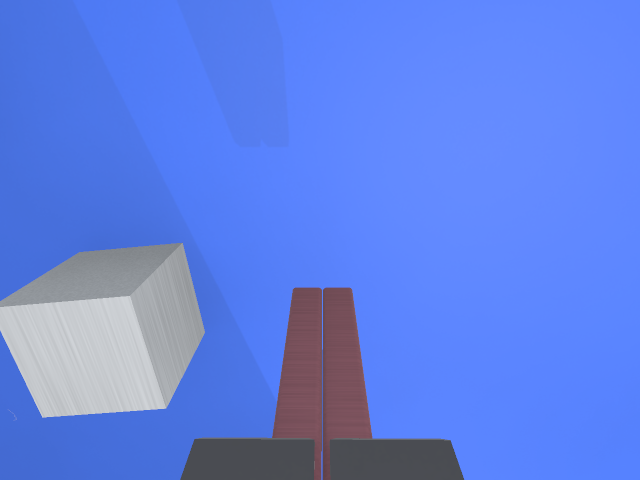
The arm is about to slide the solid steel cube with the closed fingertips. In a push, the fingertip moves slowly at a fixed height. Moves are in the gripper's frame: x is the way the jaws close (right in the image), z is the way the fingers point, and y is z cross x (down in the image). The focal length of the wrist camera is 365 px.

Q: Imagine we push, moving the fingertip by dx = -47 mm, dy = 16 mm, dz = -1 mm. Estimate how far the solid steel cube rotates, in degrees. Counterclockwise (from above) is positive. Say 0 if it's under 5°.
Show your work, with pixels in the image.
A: The push goes from [322, 322] to [159, 369].
In the image, it goes mostly left.
The center of mass is at [118, 322]. Projected to the push's height, it's at [103, 339].
The push's line passes below the center of mass.
Pushing left, below the center of mass, turns it clockwise.
Answer: -11
